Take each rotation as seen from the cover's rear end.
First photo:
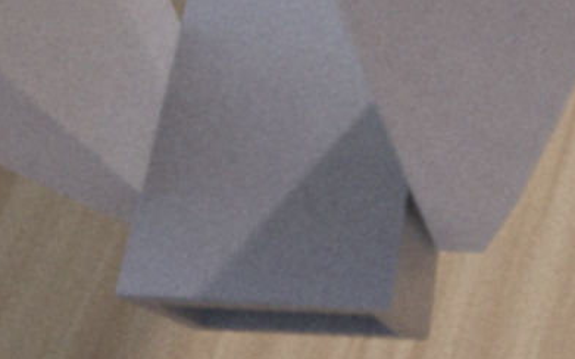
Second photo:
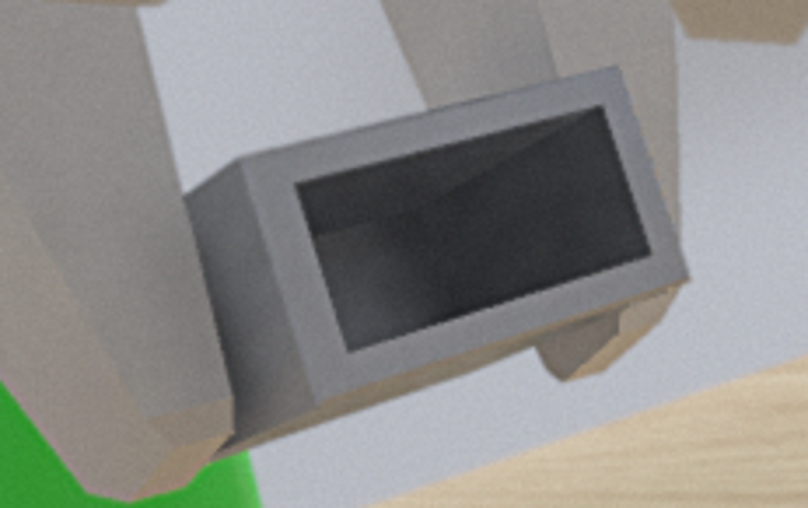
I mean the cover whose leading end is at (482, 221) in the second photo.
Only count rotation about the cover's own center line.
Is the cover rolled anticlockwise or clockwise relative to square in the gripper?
Clockwise
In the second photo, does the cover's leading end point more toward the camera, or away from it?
Toward
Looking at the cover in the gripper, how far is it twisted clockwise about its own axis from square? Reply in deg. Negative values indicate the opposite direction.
4.3
